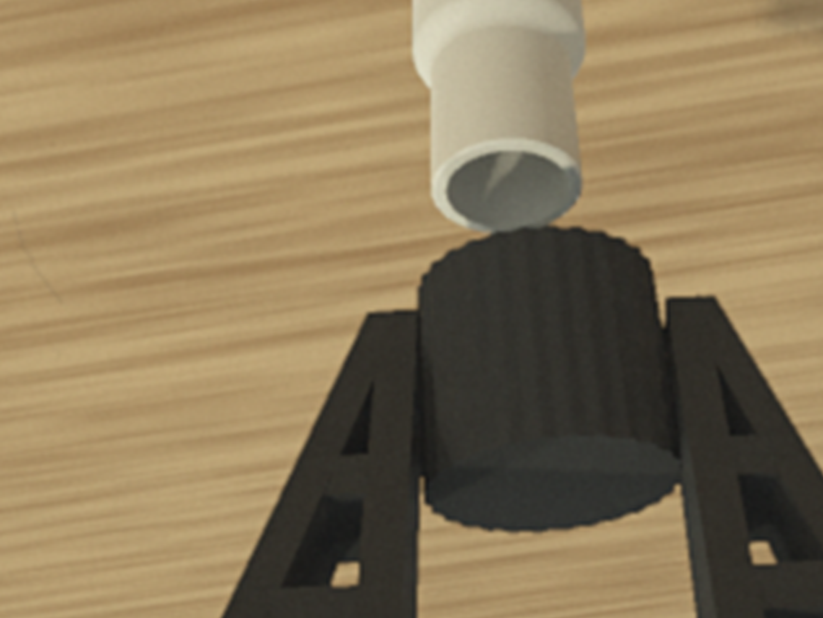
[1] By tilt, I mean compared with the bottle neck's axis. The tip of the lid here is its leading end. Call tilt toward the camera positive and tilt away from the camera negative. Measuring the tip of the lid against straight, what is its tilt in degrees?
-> +6°
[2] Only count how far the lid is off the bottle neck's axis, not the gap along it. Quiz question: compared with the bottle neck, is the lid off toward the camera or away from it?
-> Away from it
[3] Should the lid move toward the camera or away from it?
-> toward
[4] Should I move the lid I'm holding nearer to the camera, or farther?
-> I should move it nearer.
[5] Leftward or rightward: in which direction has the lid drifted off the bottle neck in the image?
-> Rightward
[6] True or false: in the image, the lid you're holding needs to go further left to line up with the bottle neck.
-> True
